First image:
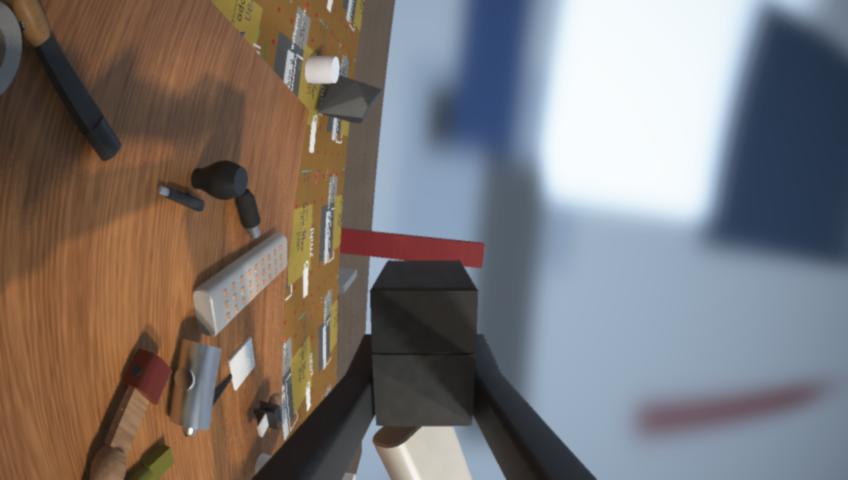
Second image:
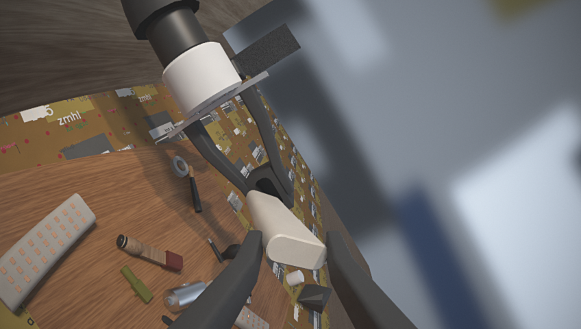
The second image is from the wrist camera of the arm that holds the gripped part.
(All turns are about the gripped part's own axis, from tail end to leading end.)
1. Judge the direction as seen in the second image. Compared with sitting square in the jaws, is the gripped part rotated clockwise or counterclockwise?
clockwise
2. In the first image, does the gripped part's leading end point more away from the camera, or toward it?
toward
